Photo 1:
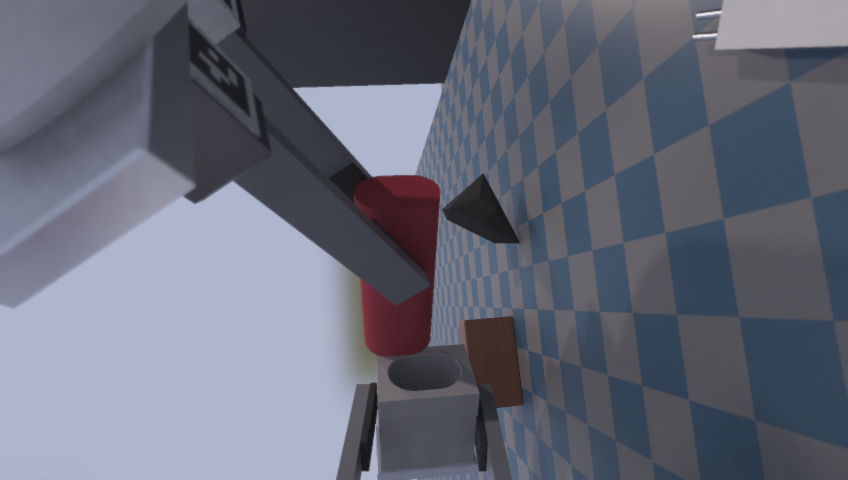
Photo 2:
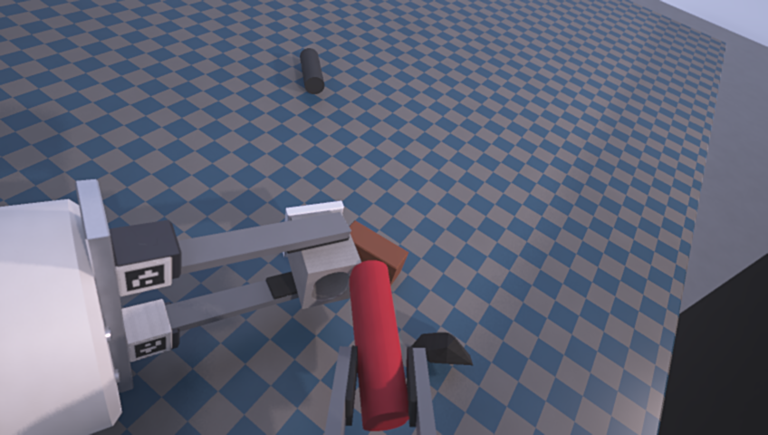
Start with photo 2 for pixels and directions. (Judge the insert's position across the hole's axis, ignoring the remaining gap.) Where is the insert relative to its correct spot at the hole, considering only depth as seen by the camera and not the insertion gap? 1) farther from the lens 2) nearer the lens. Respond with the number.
2
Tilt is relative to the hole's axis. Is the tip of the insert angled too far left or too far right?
Too far right
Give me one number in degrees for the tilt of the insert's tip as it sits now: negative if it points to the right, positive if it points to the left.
-12°
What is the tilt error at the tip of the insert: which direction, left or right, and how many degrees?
Right, 12°
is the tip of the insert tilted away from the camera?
yes
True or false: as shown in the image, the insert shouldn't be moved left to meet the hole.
False
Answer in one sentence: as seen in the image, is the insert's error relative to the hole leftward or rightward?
Its error is rightward.
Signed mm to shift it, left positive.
18 mm
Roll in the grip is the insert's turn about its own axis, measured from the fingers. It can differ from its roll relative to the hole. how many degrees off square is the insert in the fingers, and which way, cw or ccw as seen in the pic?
13° cw
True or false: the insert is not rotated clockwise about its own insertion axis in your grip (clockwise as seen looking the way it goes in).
False
